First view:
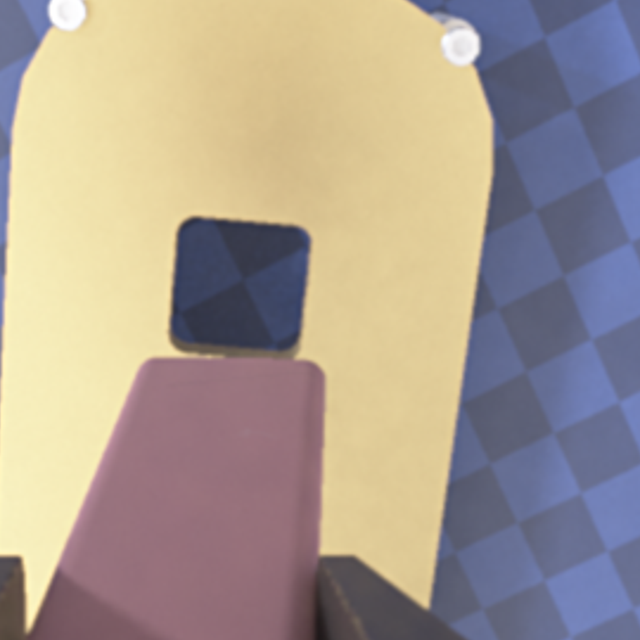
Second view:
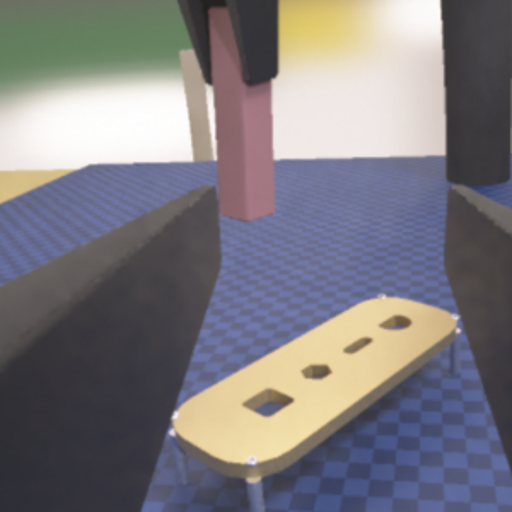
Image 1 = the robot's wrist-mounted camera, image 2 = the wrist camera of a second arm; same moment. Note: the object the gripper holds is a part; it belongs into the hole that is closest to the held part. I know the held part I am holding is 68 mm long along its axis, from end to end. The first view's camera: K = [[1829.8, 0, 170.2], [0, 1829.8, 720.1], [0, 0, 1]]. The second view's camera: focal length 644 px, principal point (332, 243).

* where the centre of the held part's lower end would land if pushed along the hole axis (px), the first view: (239, 282)
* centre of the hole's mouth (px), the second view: (268, 402)
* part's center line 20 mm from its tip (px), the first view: (213, 532)
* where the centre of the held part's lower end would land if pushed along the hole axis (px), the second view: (266, 403)
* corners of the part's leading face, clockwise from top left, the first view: (144, 362), (318, 365), (313, 531), (146, 526)
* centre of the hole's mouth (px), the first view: (239, 290)
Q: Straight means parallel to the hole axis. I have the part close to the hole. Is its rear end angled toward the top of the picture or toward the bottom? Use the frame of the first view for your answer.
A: Bottom
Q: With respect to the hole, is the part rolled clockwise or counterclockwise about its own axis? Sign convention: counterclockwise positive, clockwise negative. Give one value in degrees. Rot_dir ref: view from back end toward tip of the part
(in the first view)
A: 5
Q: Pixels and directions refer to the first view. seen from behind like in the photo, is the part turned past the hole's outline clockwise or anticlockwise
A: anticlockwise
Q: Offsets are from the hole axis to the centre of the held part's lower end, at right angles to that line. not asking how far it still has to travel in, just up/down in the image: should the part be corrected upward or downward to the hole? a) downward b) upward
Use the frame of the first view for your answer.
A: a
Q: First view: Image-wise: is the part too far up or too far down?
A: Too far up
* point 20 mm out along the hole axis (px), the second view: (263, 357)
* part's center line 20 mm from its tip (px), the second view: (245, 158)
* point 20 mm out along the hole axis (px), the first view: (237, 322)
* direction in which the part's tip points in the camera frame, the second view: [-0.01, 0.95, 0.32]
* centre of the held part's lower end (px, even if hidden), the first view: (230, 448)
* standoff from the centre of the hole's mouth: 77.2 mm
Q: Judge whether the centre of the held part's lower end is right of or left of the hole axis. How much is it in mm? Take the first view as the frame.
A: 0.0 mm
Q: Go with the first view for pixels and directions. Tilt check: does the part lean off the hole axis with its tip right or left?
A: right
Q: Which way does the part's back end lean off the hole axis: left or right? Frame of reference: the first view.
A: left
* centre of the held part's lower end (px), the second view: (247, 214)
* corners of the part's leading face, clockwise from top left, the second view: (220, 215), (246, 207), (274, 213), (248, 222)
